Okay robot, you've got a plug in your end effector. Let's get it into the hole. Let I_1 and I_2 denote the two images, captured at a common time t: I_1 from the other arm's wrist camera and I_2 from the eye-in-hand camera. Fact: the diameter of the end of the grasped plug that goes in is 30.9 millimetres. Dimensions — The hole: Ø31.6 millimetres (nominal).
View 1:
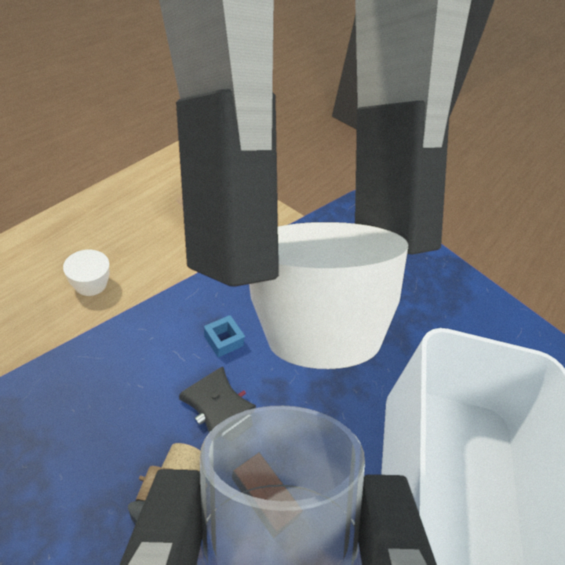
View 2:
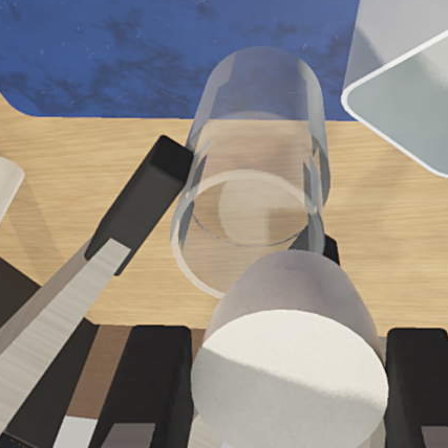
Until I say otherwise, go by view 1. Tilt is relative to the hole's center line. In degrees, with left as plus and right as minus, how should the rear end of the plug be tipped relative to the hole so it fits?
-2°

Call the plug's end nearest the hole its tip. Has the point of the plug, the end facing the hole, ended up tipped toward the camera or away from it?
Away from it

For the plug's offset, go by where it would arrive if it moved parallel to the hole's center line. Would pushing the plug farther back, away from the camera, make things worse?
Yes

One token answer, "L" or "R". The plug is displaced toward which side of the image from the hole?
R

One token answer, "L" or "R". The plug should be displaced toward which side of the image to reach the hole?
L

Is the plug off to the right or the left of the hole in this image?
The right
